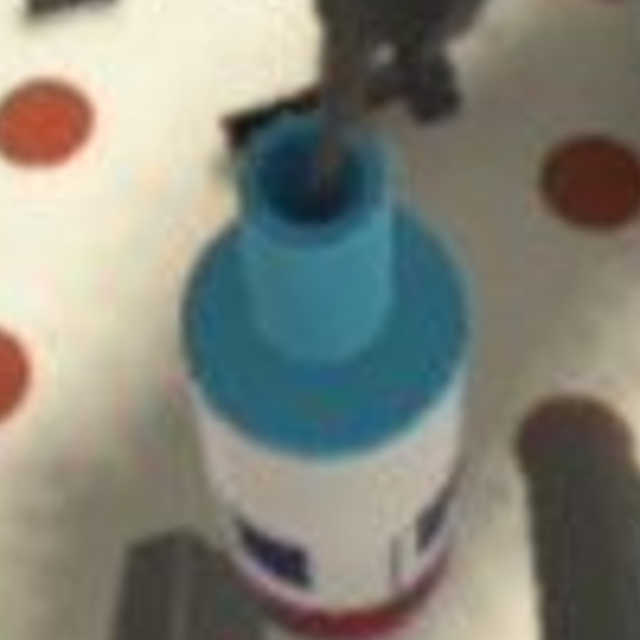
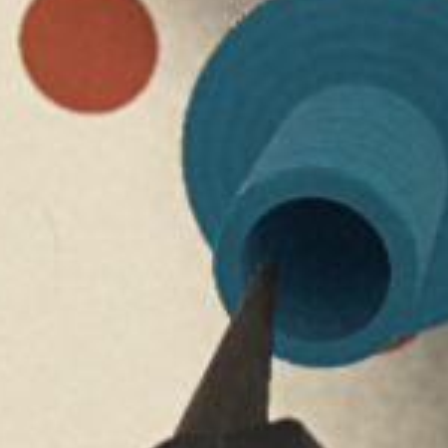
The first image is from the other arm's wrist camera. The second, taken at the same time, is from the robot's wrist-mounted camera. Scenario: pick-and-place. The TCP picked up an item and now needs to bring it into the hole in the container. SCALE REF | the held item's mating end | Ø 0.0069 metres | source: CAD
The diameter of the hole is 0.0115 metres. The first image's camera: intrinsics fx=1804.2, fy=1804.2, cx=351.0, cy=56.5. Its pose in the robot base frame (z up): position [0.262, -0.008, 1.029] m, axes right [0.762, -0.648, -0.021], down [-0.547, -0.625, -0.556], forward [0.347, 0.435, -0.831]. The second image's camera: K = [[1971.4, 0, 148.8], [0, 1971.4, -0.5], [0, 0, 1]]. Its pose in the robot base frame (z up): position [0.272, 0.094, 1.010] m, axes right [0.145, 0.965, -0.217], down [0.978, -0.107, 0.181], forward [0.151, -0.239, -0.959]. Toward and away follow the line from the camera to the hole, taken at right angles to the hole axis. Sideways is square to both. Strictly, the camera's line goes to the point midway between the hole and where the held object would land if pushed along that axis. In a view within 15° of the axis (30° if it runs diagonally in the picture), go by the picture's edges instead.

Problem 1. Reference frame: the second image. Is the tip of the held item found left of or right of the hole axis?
left
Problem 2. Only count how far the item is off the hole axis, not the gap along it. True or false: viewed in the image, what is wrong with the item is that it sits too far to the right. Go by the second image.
False
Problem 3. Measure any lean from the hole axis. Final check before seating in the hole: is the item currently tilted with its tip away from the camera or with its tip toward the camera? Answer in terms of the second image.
It is tilted with its tip 10° toward the camera.
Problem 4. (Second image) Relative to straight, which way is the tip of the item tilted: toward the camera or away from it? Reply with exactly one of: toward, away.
toward
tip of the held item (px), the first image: [318, 191]
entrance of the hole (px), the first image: [311, 177]
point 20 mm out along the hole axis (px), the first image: [303, 71]
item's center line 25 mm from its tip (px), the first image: [354, 27]
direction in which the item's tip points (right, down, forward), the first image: [-0.14, 0.65, 0.75]
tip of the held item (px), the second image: [268, 266]
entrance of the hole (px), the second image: [314, 270]
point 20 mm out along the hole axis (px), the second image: [273, 364]
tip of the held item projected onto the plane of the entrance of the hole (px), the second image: [274, 255]
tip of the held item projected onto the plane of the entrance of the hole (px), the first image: [319, 204]
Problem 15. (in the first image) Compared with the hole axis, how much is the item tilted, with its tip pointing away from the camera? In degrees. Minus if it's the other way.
-7
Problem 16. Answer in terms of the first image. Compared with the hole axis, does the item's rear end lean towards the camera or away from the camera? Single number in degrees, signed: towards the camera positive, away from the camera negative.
-7
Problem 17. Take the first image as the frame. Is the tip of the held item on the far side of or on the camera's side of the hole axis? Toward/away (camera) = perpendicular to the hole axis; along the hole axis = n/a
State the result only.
camera's side
